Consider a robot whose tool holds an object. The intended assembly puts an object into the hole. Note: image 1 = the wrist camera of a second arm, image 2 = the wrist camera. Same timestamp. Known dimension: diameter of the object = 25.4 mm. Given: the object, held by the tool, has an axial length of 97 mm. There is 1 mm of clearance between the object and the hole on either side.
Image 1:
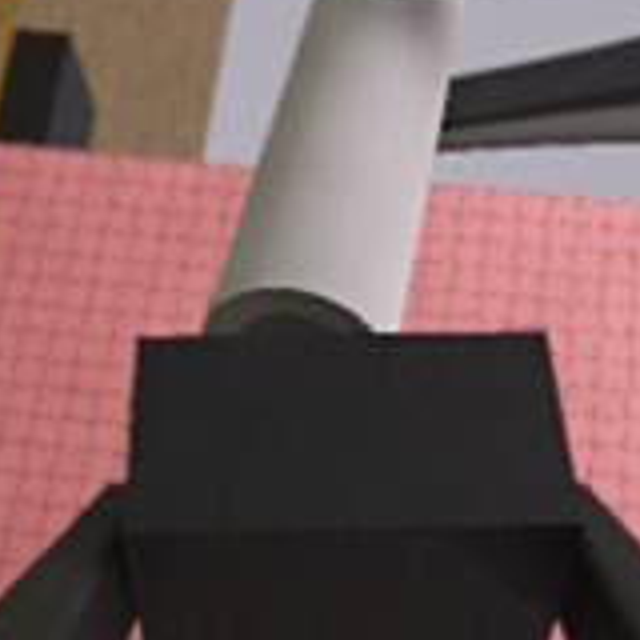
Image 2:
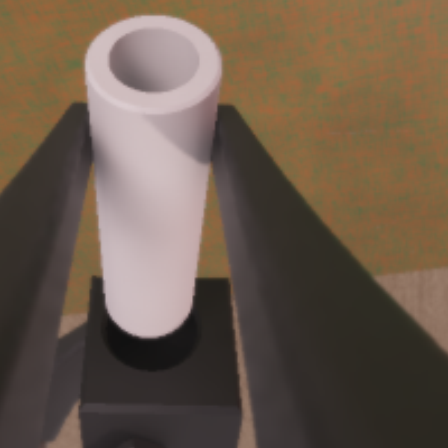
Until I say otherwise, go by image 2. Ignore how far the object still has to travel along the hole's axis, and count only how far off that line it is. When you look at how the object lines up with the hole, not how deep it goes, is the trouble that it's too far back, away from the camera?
Yes
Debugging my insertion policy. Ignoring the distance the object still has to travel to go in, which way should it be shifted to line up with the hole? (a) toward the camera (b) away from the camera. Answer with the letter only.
a
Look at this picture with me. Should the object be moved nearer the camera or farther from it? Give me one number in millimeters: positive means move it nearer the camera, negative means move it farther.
+1.9 mm
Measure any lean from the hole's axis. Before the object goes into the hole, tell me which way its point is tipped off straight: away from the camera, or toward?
Away
